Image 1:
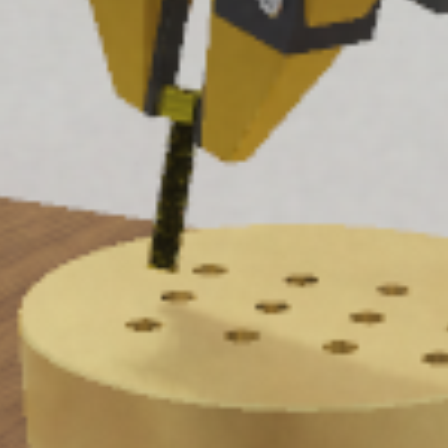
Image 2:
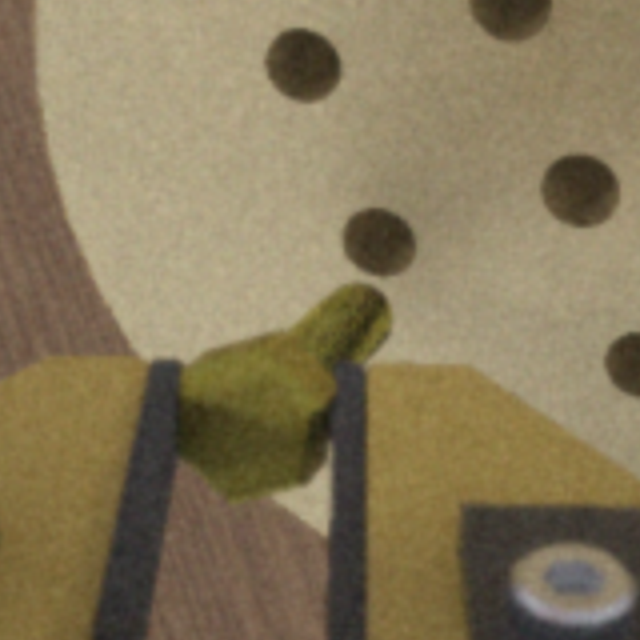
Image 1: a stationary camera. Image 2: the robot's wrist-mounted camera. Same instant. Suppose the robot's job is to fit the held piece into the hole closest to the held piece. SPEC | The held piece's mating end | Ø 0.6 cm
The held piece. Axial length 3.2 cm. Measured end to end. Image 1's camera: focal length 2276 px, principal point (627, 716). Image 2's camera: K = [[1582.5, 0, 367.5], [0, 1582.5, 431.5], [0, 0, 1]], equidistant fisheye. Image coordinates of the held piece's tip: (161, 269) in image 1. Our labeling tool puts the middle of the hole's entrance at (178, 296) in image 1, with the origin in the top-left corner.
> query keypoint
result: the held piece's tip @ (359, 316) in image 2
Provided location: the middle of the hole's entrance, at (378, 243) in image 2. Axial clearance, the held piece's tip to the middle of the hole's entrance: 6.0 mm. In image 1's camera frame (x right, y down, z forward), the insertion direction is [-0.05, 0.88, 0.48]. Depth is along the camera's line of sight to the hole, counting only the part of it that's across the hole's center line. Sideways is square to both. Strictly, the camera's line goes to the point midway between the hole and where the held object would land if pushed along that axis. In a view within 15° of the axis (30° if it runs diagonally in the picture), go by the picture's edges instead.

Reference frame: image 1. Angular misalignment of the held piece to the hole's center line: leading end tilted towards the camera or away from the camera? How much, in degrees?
11° towards

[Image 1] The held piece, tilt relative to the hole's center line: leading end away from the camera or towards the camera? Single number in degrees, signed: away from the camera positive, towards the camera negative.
-11

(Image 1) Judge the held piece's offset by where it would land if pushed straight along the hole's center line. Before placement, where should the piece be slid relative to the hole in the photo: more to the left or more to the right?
It should be slid more to the right.

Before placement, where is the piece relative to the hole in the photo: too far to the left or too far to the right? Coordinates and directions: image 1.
It's too far to the left.

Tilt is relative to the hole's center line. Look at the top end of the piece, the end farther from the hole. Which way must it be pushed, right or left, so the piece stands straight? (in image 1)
Left

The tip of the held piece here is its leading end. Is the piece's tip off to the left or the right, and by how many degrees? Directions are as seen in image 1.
The left, 12°

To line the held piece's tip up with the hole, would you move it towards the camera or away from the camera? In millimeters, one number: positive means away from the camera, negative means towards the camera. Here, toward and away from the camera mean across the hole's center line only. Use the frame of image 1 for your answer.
+2.6

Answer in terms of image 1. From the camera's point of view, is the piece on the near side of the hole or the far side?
The near side.
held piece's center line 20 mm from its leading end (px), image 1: (179, 156)
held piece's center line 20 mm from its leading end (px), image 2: (292, 381)
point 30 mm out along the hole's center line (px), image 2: (267, 439)
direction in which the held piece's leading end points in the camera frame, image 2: [0.23, -0.29, 0.93]
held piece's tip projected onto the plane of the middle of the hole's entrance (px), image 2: (377, 282)
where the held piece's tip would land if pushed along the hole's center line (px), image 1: (163, 301)
